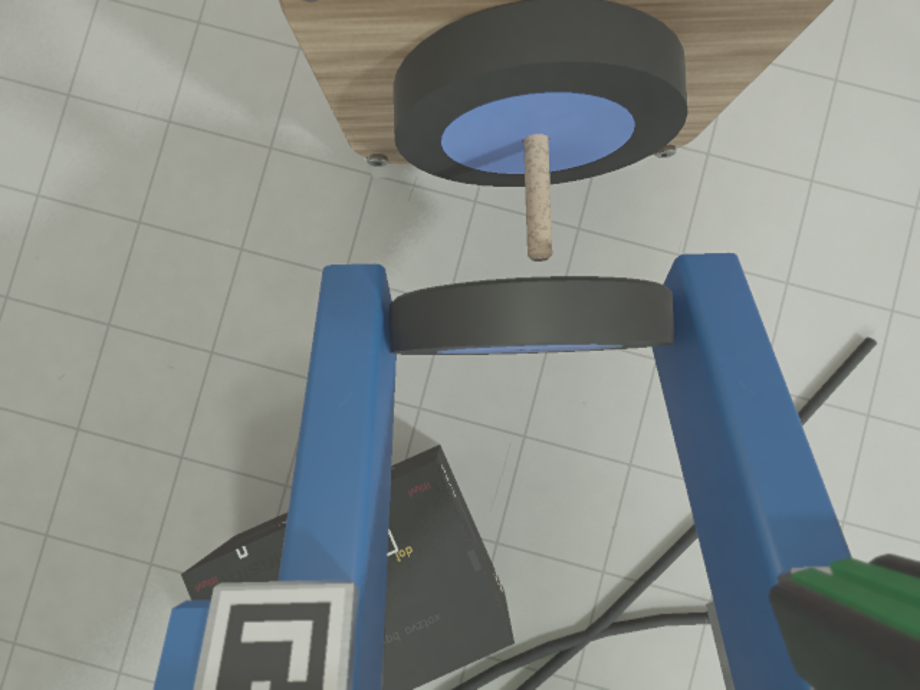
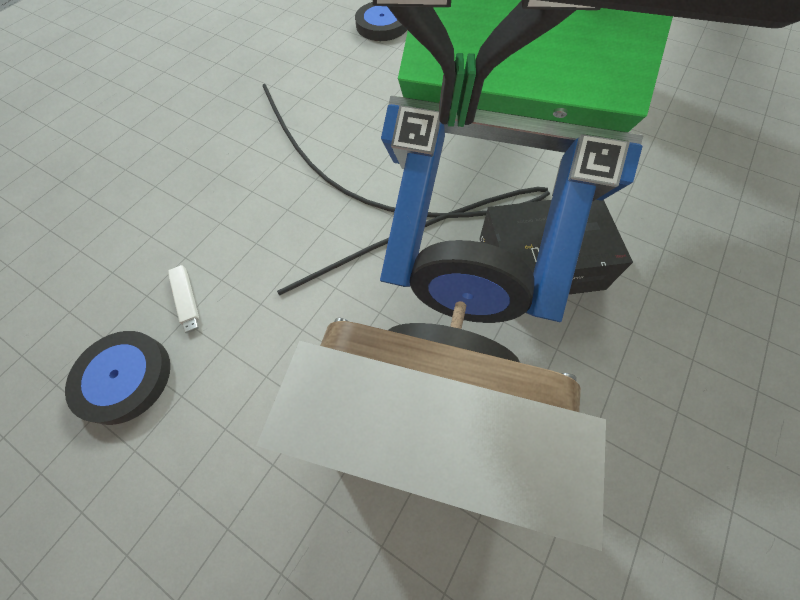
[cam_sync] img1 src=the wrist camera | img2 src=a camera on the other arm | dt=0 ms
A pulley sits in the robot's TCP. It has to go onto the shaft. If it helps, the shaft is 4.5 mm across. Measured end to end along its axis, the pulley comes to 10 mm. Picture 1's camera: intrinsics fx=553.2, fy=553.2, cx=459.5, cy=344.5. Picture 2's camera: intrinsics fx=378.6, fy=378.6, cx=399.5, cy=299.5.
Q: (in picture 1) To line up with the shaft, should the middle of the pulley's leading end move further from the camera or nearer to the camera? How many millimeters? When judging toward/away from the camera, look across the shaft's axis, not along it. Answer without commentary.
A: Nearer, 5 mm
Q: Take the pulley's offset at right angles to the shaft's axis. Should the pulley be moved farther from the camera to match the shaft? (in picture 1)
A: No
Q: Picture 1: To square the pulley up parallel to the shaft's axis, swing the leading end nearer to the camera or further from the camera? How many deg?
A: 0 deg
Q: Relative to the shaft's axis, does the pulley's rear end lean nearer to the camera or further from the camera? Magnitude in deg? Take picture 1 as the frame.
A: 0 deg
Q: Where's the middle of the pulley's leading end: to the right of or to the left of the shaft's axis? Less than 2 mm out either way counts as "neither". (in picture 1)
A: Left
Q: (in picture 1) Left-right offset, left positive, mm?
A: 3 mm
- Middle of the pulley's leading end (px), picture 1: [526, 298]
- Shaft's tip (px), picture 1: [540, 260]
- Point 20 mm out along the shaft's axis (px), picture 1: [544, 369]
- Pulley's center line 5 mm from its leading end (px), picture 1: [527, 325]
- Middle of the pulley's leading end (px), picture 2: [467, 296]
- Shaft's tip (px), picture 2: [461, 303]
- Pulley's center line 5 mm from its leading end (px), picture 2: [470, 286]
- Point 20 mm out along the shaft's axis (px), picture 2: [470, 262]
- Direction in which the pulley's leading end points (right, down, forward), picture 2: [-0.26, 0.87, -0.42]
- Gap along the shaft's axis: 6 mm
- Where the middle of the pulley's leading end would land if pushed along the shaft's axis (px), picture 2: [465, 309]
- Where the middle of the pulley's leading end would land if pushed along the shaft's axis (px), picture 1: [525, 265]
